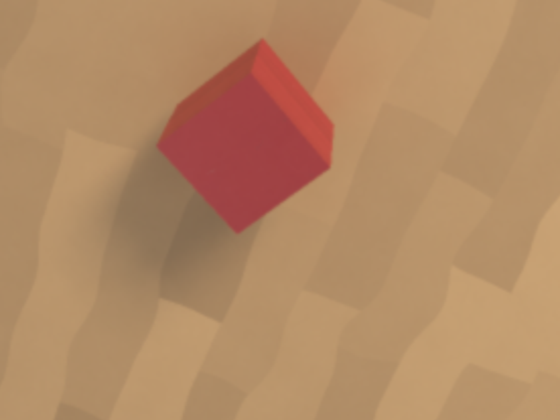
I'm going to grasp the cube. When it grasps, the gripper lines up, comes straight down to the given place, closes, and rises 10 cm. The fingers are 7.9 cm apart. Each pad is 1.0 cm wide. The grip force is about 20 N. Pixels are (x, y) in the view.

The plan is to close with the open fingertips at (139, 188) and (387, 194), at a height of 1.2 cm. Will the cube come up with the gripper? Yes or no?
No
